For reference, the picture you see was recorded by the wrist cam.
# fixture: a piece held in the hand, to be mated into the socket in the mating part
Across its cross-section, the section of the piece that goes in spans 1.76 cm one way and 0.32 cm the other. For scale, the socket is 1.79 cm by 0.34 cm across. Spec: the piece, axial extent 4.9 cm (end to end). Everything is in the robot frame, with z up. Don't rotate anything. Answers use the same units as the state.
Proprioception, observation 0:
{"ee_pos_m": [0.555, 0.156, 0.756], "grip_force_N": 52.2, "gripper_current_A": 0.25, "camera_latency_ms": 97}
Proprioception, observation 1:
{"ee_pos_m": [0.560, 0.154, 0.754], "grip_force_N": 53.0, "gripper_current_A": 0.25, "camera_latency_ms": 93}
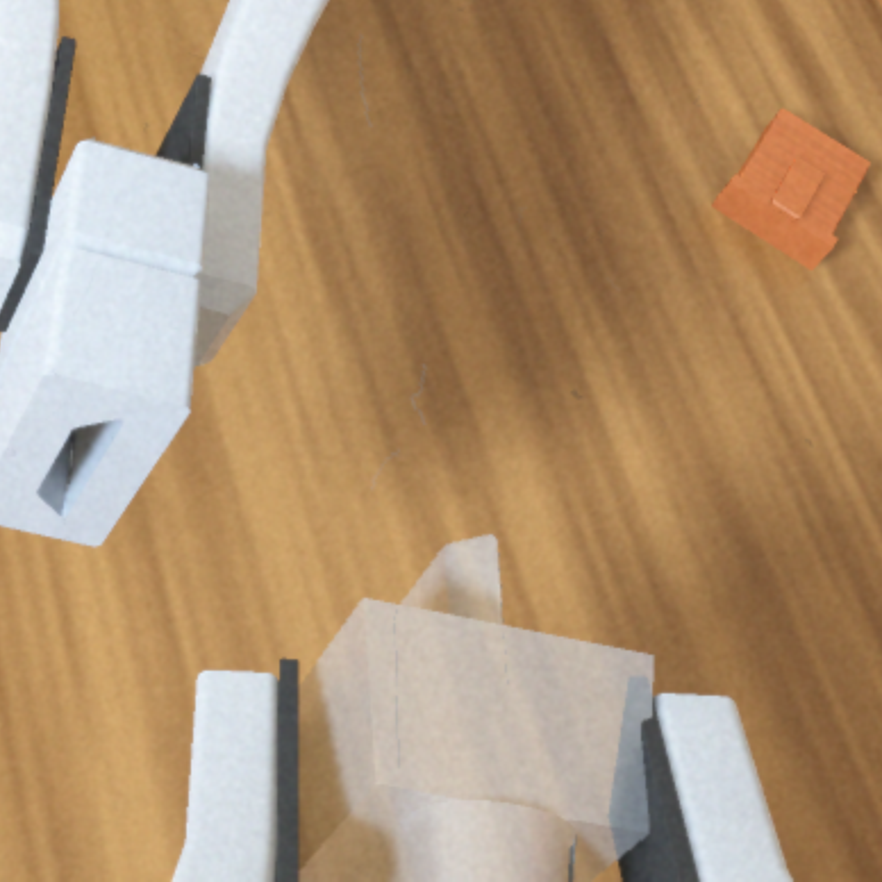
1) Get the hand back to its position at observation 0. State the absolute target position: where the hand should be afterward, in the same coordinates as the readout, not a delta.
[0.555, 0.156, 0.756]
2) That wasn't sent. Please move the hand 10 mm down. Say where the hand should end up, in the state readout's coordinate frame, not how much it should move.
[0.560, 0.154, 0.744]
